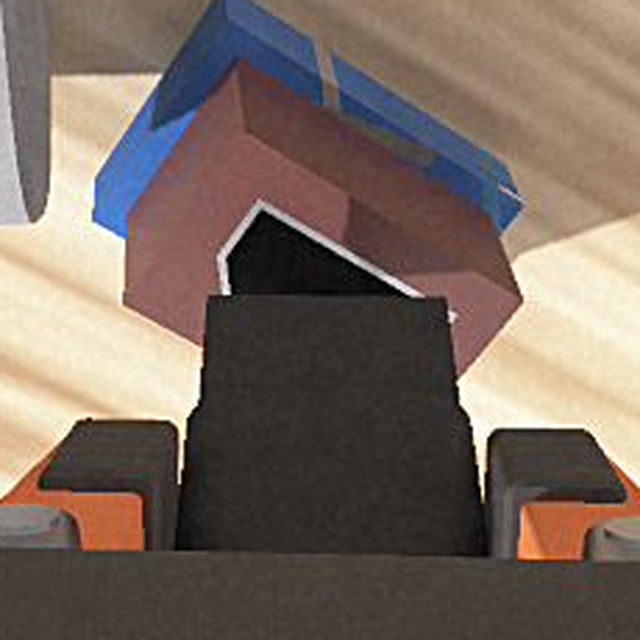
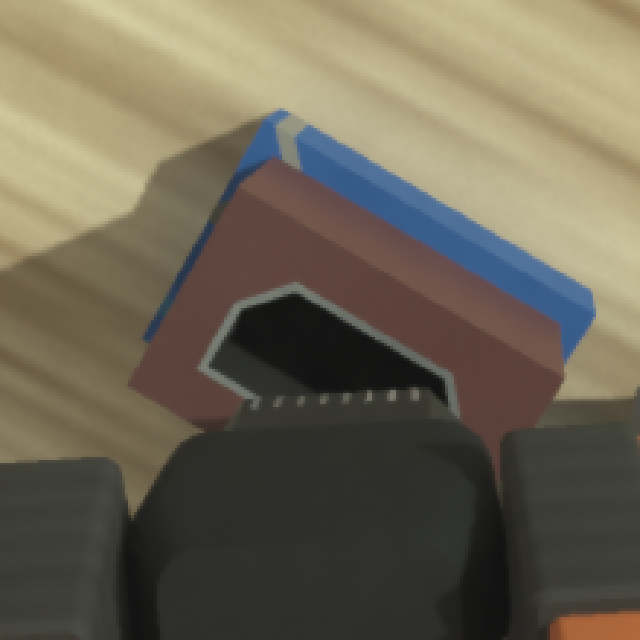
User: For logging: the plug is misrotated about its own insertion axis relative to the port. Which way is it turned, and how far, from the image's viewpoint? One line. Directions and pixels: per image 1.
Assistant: counterclockwise 34 degrees

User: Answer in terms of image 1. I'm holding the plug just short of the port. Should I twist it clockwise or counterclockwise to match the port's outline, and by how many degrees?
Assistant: Clockwise, 34 degrees.

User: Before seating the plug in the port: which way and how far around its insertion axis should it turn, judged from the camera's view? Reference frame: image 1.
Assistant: clockwise 34°

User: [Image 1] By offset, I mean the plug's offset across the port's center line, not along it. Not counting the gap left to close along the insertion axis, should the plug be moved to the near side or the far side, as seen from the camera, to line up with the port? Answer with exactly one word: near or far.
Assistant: far

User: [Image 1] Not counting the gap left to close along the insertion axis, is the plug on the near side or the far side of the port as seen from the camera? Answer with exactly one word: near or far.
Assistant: near

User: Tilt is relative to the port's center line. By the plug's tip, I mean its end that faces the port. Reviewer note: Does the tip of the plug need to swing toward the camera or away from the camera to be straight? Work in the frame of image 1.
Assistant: The tip needs to swing 3° away from the camera.

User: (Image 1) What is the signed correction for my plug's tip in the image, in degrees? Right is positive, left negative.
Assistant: -5°

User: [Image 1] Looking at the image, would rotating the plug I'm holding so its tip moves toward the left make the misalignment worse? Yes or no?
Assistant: No
